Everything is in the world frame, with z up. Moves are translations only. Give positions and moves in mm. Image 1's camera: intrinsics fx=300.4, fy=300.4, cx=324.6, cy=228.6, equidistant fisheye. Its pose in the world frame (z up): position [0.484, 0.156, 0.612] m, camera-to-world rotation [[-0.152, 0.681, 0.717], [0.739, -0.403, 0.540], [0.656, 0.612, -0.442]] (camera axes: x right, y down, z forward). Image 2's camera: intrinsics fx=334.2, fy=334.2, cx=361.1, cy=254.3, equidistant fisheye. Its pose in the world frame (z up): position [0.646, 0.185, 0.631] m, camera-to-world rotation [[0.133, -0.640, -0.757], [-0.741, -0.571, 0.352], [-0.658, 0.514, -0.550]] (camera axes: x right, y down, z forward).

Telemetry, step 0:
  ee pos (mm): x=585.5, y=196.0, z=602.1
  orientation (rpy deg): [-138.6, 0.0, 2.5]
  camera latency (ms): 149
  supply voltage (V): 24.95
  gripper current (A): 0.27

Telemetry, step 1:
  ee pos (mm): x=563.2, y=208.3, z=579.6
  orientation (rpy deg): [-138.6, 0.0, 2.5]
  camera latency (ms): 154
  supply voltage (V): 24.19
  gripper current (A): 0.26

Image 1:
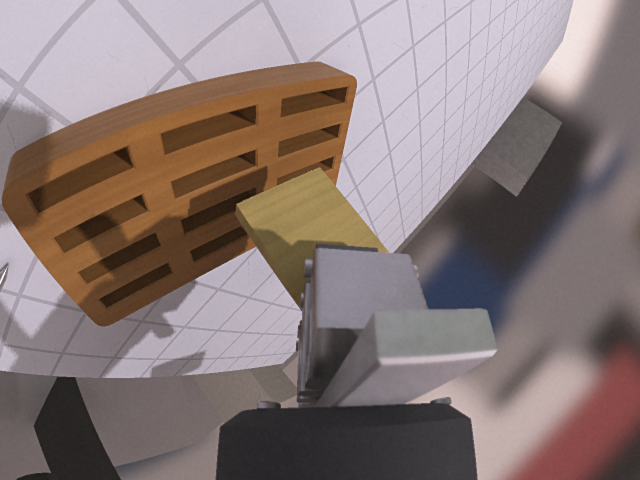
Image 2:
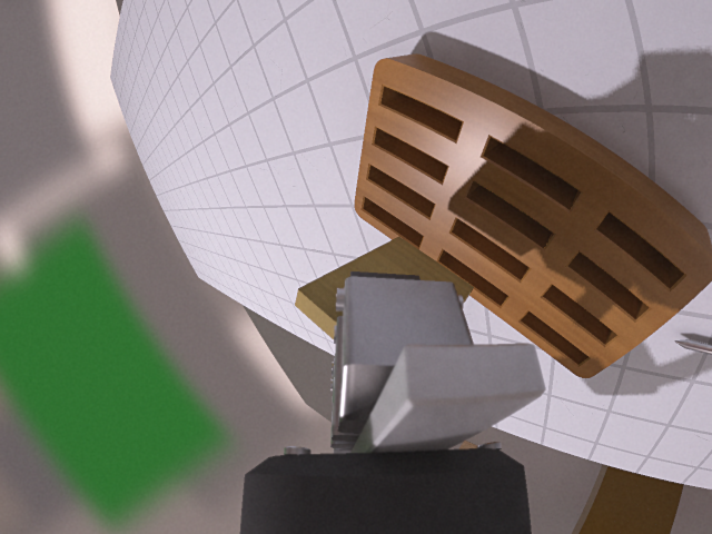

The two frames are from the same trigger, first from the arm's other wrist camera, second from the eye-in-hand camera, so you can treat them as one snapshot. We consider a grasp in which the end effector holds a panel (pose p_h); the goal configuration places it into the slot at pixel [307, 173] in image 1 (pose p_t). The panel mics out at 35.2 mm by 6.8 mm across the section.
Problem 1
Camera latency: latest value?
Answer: 154 ms
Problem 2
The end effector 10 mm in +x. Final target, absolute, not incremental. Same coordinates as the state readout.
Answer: x=573.2, y=208.3, z=579.6
